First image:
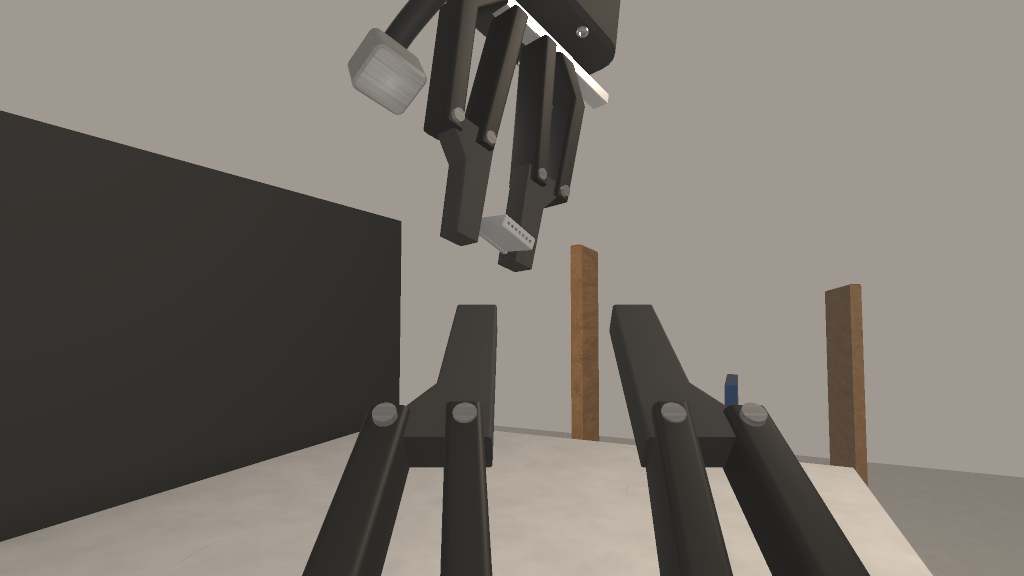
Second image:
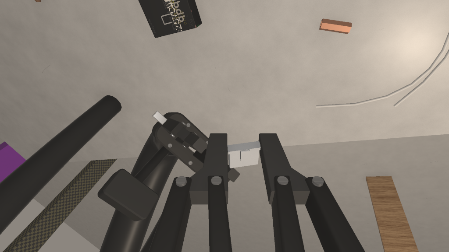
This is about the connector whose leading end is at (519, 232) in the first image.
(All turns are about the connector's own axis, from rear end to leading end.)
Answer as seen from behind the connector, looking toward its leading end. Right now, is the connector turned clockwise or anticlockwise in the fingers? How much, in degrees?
Anticlockwise, 9 degrees
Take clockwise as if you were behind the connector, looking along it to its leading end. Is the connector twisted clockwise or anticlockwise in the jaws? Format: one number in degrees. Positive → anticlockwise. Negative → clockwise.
9
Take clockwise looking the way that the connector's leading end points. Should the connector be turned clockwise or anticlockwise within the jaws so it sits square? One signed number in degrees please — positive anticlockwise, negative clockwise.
-9
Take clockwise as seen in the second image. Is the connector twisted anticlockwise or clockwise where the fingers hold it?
Anticlockwise
